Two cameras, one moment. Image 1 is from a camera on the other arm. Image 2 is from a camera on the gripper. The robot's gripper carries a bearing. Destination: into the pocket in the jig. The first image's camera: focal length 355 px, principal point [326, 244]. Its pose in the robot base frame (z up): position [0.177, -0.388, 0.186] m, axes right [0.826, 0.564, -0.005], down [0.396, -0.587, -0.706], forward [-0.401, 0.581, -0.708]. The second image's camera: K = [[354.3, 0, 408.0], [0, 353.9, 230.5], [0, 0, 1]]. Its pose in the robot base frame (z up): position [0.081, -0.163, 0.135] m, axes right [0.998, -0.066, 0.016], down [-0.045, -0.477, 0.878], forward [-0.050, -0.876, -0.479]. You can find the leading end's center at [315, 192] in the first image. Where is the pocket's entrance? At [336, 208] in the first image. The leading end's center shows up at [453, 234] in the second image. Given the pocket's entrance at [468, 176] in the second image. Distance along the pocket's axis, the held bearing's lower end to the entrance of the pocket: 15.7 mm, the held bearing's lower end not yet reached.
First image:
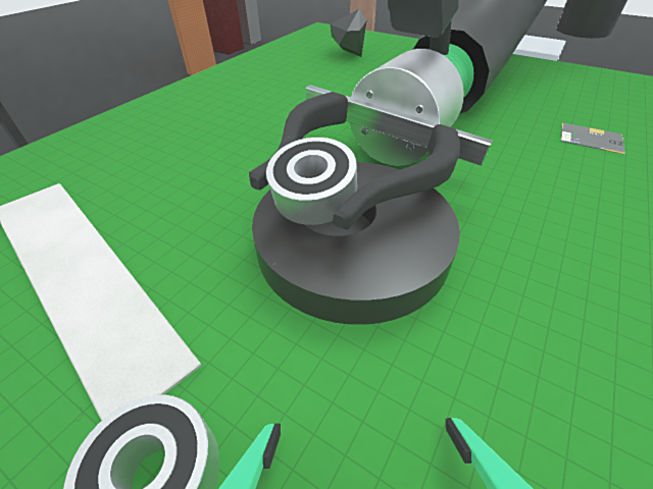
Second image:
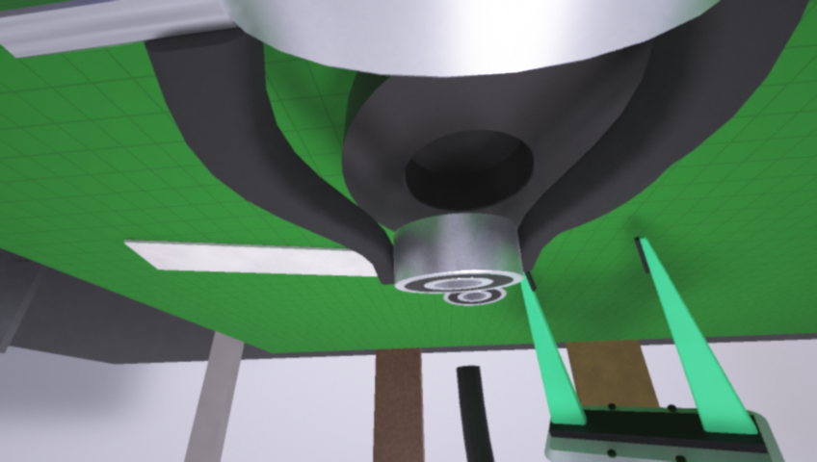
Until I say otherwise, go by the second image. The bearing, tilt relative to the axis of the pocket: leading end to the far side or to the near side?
near side
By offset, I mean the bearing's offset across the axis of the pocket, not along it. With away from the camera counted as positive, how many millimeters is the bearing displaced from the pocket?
10.8 mm
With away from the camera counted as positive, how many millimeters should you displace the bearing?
-10.8 mm
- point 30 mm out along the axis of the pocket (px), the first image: [337, 160]
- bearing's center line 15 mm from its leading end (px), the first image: [311, 169]
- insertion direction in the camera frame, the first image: [0.00, 0.71, 0.71]
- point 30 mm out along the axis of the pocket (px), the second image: [477, 258]
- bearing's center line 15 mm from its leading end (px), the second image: [457, 277]
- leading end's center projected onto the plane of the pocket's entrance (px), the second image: [450, 196]
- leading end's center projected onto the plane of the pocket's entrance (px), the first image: [316, 216]
